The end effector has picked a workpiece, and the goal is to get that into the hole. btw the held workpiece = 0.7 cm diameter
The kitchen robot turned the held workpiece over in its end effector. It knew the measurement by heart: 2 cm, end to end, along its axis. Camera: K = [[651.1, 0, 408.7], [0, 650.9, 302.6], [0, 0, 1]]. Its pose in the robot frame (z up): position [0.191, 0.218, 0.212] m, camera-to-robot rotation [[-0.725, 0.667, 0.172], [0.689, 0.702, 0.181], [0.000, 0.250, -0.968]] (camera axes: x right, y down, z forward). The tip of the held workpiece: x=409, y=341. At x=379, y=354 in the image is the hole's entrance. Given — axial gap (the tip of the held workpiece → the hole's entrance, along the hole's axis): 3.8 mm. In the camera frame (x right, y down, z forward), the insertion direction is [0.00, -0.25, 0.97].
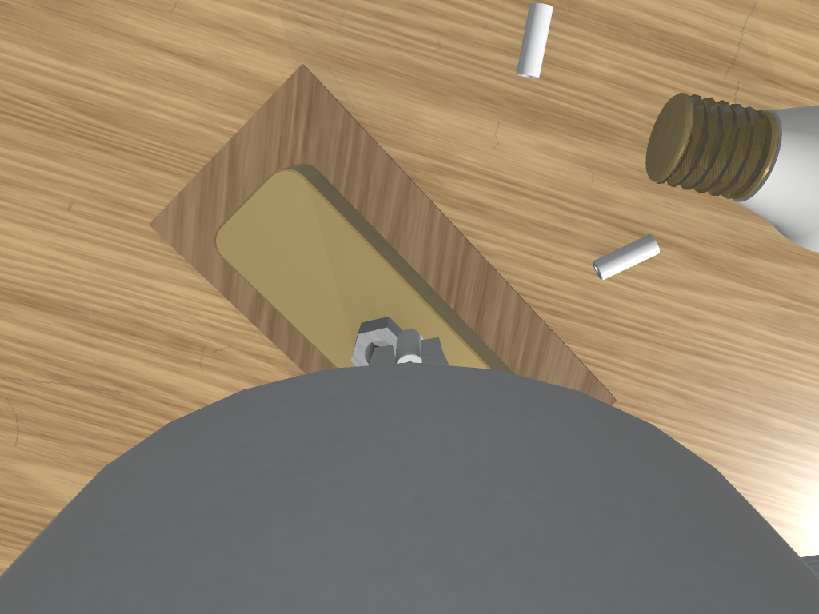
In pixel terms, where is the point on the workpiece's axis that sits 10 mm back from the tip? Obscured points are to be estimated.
x=409, y=354
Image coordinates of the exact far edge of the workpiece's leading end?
x=408, y=354
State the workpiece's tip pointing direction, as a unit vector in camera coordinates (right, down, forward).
[0.00, -0.25, 0.97]
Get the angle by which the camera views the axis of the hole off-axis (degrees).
19
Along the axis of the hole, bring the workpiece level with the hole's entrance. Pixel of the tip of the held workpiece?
x=409, y=337
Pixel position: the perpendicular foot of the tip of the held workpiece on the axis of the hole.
x=378, y=359
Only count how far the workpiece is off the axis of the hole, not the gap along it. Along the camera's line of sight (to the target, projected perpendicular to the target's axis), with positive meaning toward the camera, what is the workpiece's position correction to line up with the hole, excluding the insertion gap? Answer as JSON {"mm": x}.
{"mm": -5}
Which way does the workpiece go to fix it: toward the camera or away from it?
Away from the camera, 5 mm.
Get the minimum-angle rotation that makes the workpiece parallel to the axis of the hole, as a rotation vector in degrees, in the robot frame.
[0, 0, 0]
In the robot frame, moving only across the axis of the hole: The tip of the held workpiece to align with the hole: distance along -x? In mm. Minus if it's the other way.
-9
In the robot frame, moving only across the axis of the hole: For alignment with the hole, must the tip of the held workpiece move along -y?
Yes
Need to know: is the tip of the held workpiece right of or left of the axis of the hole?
Right
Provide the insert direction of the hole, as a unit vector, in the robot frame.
[0.00, 0.00, -1.00]
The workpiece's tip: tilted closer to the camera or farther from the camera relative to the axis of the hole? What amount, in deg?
0°
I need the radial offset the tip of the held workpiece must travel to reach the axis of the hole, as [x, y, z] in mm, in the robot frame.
[9.3, -2.2, 0.0]
